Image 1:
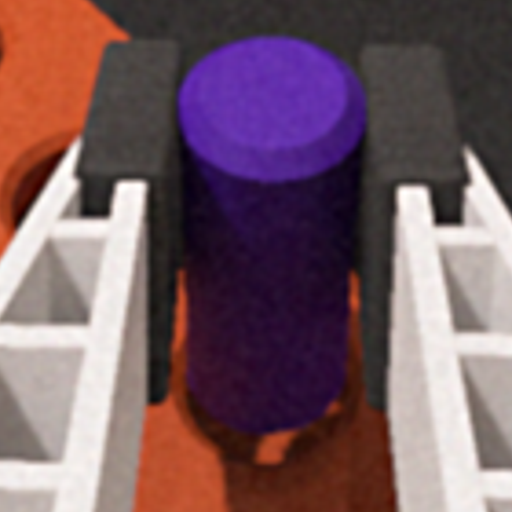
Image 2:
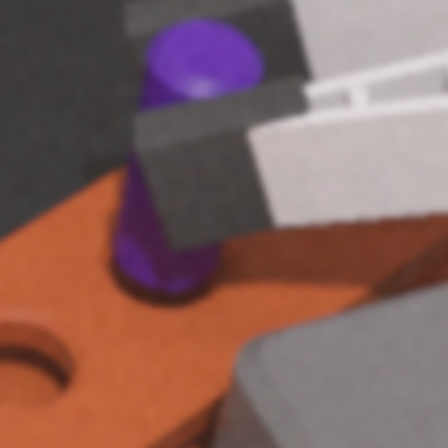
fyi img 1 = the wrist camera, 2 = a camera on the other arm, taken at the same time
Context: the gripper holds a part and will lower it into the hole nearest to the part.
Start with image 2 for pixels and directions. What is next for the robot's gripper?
It's lined up and straight, so guide it straight in.
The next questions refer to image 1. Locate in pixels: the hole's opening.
[266, 378]
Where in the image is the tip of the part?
[265, 371]
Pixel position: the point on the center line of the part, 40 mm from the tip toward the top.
[272, 92]
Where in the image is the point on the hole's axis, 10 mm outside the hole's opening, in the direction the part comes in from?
[268, 317]
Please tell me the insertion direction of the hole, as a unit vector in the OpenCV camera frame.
[-0.01, 0.77, 0.64]
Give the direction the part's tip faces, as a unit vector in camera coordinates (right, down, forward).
[-0.02, 0.77, 0.64]
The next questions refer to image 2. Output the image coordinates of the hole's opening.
[163, 262]
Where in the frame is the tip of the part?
[164, 258]
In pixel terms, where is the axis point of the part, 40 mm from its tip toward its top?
[207, 51]
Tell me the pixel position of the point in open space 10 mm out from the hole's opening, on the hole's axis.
[173, 214]
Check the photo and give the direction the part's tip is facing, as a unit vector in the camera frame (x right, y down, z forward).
[-0.11, 0.66, 0.74]
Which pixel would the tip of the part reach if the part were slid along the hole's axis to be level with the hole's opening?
[163, 263]
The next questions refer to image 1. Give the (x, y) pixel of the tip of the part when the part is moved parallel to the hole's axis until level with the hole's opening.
[265, 378]
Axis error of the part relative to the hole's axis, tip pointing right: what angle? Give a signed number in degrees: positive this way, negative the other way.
0
